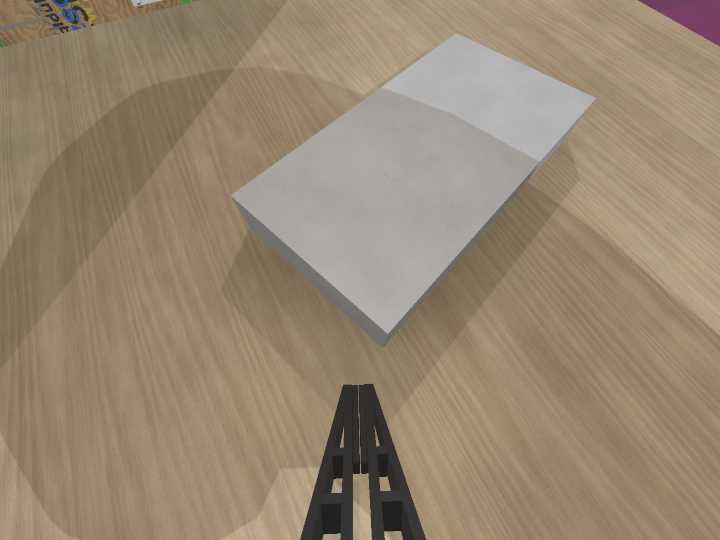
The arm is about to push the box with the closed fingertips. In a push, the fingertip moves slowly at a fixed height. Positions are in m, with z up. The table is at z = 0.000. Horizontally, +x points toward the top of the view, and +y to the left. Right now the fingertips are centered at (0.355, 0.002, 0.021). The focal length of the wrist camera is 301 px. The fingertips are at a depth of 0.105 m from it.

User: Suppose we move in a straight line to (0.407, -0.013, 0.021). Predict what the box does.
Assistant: It slides along with almost no turn.

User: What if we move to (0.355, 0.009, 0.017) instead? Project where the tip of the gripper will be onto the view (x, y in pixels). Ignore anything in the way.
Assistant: (340, 390)

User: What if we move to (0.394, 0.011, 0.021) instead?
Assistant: (338, 285)

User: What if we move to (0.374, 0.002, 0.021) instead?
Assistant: (358, 336)

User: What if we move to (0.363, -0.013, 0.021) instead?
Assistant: (399, 364)
